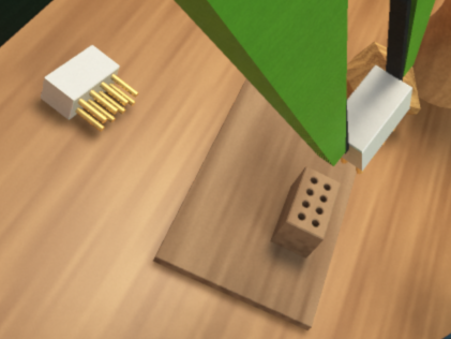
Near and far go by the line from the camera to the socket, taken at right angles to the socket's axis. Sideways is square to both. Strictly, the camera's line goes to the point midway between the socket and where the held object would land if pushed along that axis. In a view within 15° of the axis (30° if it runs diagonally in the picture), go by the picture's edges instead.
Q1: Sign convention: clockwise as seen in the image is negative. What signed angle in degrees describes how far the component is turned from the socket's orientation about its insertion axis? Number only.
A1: -19
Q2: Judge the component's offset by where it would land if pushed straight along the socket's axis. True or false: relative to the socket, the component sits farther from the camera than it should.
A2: False
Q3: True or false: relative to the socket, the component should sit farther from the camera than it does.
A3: True
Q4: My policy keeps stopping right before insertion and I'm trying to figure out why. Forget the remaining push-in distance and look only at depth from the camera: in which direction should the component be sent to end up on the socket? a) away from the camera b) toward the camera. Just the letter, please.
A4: a
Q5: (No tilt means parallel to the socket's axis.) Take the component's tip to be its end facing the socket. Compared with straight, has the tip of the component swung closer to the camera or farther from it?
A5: farther
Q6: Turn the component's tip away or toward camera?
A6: toward
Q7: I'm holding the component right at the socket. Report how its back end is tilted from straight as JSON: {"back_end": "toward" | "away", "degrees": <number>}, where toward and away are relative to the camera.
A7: {"back_end": "toward", "degrees": 26}
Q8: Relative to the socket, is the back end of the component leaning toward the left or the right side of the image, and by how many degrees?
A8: Toward the left side, 14 degrees
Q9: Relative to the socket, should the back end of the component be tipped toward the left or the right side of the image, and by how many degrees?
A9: Toward the right side, 14 degrees
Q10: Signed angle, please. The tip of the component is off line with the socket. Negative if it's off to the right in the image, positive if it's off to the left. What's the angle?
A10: -14°
